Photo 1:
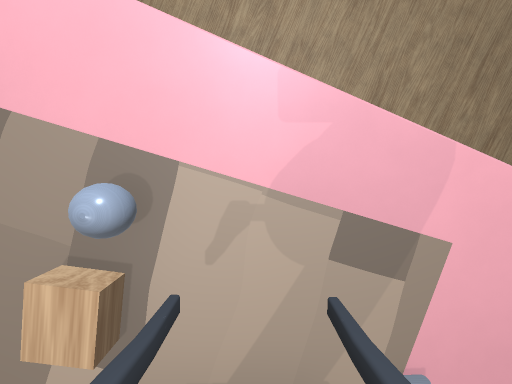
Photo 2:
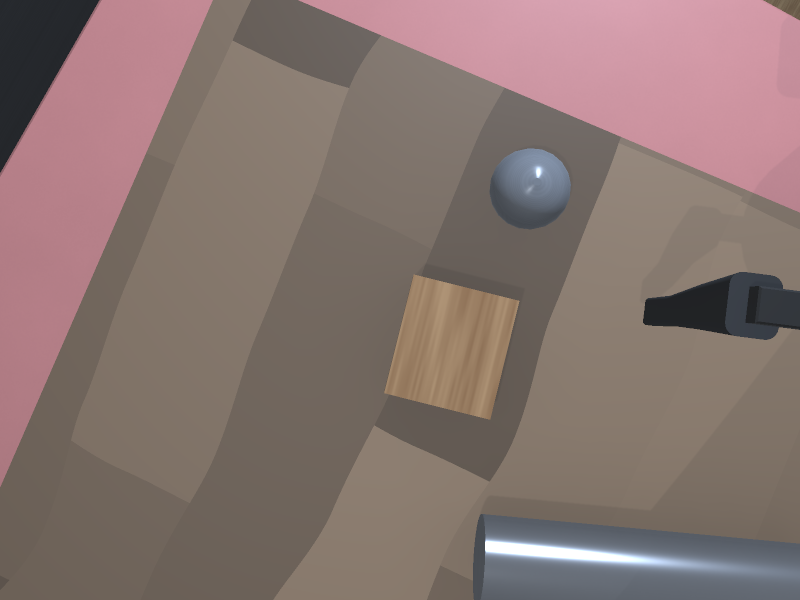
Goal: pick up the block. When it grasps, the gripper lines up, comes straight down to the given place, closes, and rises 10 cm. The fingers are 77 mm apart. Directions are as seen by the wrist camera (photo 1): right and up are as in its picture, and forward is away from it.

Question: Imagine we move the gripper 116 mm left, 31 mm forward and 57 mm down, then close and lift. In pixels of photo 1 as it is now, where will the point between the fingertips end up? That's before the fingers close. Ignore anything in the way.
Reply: (81, 366)

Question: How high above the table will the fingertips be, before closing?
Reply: 11 mm

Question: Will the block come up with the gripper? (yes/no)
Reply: no
